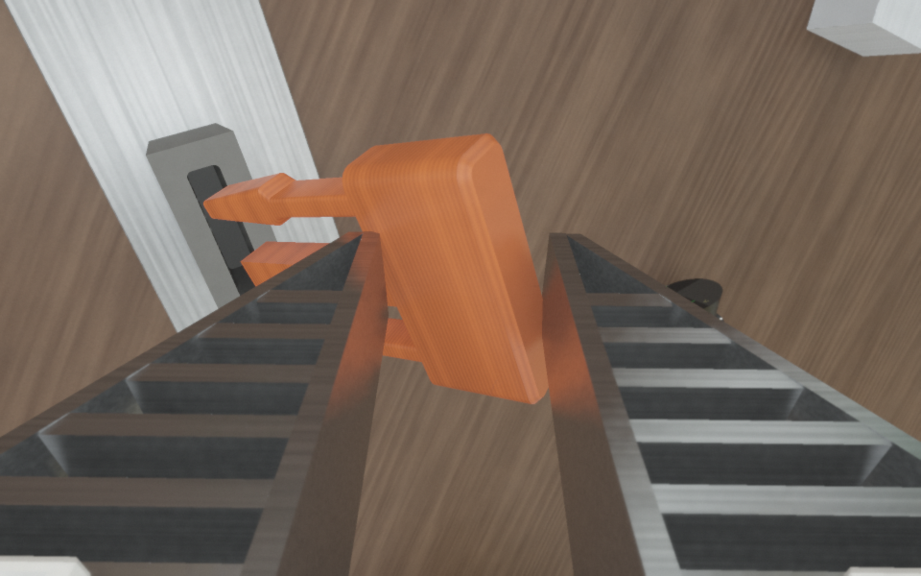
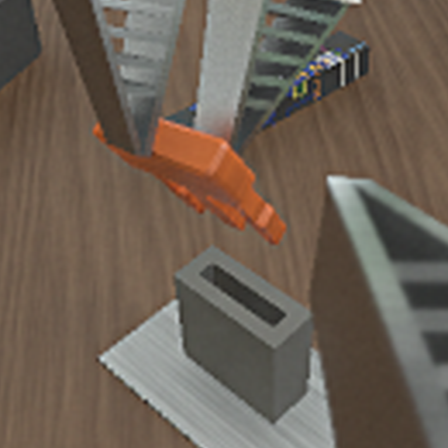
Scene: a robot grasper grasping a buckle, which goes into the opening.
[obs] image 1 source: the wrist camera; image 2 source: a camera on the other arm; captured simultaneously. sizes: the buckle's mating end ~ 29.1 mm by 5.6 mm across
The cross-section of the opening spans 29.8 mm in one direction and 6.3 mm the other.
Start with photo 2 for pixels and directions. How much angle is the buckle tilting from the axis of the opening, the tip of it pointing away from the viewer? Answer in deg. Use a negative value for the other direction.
22.1

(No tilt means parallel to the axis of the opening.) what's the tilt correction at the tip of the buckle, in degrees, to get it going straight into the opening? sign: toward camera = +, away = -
+22.1°

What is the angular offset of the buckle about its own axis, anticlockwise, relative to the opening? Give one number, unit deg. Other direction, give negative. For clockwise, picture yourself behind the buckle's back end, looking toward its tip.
8.6

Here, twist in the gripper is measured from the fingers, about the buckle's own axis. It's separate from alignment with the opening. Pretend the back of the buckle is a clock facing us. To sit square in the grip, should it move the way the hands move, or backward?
It should move the way the hands move, 32.7°.

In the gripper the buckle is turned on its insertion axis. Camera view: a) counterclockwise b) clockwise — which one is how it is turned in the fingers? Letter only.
a

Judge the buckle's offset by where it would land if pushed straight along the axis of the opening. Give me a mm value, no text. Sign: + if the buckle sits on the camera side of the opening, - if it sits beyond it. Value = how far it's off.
3

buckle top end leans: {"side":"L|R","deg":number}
{"side":"L","deg":20.8}

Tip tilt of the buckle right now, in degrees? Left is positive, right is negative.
-20.8°

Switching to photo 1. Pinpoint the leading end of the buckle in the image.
(260, 266)

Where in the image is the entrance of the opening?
(231, 238)

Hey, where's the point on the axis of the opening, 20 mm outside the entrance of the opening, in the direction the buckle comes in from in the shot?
(244, 262)

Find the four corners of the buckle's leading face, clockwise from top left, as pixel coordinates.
(201, 202), (231, 183), (308, 318), (287, 340)

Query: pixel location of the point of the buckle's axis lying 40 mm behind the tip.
(475, 280)

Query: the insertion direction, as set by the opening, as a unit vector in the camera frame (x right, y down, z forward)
[-0.46, -0.29, 0.84]

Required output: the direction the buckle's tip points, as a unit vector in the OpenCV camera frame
[-0.83, -0.06, 0.55]

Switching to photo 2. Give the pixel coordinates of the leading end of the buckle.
(239, 218)

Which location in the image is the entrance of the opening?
(241, 293)

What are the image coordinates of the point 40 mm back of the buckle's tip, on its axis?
(168, 149)

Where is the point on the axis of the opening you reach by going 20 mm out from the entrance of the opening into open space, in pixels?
(239, 244)

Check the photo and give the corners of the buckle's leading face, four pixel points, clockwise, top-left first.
(203, 192), (287, 226), (277, 246), (193, 211)

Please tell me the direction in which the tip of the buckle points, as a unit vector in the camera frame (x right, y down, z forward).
[0.47, 0.33, 0.82]

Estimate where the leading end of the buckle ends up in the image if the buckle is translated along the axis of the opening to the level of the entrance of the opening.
(242, 300)

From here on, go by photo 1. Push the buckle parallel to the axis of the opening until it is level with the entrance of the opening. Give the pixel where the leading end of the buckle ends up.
(236, 226)

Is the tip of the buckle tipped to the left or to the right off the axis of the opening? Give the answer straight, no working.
Left

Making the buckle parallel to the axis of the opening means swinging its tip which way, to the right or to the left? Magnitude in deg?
Right, 29.0°
